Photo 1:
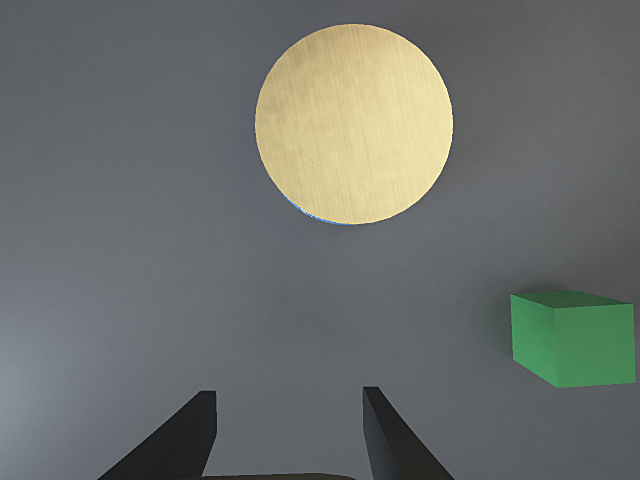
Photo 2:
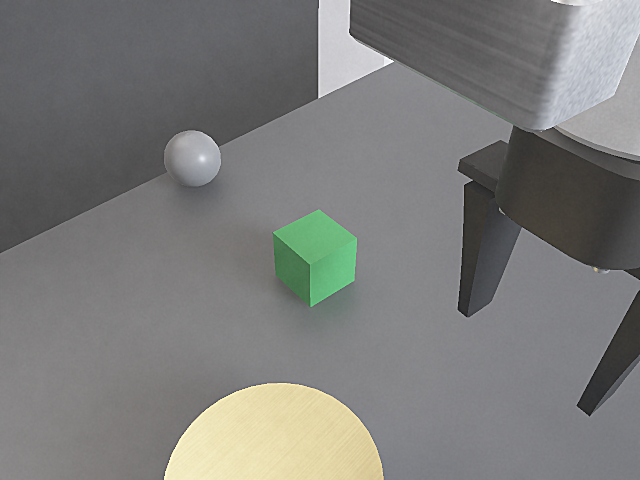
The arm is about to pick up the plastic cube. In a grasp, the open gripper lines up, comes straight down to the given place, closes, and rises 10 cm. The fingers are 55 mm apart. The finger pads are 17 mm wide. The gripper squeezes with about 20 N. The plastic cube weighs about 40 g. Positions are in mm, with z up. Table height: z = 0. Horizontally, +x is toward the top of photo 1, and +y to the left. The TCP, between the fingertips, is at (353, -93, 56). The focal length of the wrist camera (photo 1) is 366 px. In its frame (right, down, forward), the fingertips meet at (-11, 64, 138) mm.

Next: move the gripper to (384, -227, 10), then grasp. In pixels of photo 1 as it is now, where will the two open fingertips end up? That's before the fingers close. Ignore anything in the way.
(503, 303) and (609, 301)

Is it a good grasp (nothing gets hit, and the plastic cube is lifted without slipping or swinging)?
Yes.

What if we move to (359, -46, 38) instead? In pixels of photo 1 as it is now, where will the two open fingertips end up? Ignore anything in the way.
(114, 379) and (245, 376)
